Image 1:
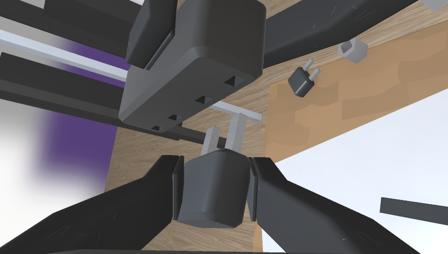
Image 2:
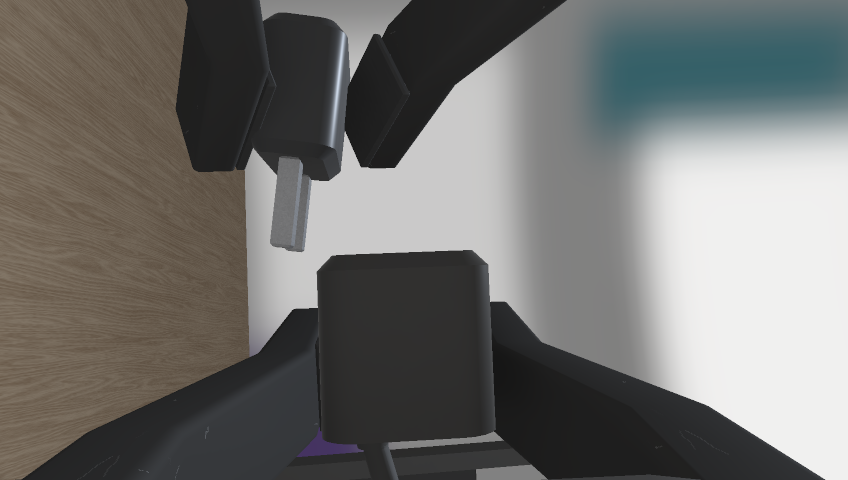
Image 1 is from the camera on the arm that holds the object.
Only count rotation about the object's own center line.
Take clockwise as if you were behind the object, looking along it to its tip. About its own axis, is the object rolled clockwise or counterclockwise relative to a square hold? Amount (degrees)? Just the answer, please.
Clockwise, 29.8°
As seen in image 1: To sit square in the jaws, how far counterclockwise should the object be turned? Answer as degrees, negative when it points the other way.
29.8
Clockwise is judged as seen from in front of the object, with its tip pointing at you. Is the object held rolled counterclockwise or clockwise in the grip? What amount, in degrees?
Counterclockwise, 29.8°
